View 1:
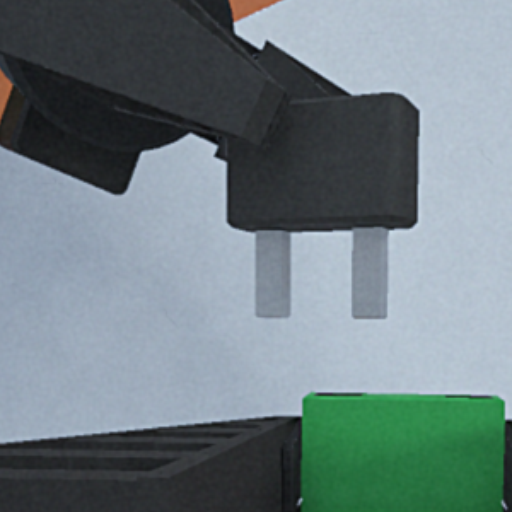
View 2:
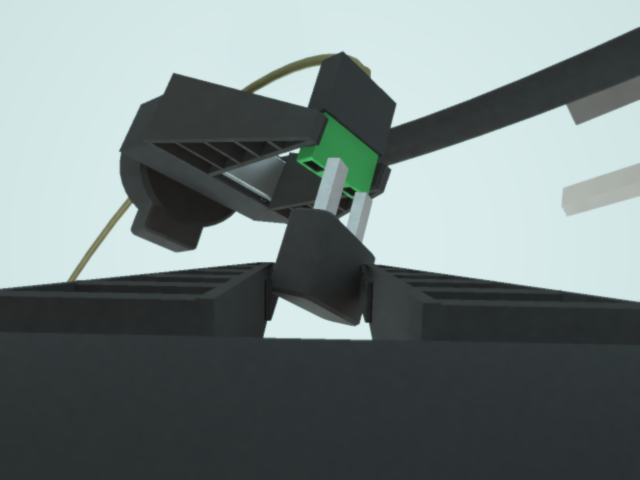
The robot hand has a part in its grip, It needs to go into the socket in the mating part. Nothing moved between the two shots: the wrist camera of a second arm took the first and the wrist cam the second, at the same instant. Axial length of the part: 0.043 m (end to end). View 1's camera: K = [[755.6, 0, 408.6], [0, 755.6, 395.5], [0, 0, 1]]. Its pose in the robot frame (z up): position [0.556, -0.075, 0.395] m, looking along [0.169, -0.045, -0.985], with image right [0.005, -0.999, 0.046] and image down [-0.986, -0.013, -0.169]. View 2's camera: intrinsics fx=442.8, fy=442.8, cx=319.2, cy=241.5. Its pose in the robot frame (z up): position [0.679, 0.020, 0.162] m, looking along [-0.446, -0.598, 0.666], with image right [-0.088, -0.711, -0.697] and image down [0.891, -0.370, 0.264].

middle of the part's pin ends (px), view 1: x=320, y=318
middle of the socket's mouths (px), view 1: x=403, y=395
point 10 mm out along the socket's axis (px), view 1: x=404, y=336
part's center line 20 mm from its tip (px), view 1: x=320, y=220
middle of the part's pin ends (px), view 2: x=352, y=179
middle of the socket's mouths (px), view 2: x=333, y=179
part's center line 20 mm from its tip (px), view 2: x=336, y=238
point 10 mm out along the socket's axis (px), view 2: x=326, y=202
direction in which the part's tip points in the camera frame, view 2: [0.26, -0.93, 0.26]
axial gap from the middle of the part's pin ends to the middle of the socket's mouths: 13.2 mm
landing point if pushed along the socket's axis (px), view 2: x=362, y=143
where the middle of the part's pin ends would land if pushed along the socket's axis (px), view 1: x=319, y=381
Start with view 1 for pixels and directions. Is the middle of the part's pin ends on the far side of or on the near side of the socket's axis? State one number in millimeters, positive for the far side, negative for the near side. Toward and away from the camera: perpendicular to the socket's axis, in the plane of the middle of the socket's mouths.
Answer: 31.2
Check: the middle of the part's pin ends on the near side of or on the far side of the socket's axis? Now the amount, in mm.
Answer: 31.2 mm to the far side
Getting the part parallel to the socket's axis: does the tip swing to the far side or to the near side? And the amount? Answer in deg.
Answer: 0°
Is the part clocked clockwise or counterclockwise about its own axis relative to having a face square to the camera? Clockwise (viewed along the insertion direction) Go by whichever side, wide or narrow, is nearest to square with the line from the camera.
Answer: clockwise
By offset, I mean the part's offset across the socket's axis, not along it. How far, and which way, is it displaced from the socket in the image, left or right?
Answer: 15.7 mm left
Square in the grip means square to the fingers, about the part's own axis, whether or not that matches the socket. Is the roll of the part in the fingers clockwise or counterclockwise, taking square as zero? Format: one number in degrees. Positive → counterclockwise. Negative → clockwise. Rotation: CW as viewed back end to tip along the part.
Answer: 27
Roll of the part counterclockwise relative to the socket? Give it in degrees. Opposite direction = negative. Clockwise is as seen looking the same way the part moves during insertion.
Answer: -19
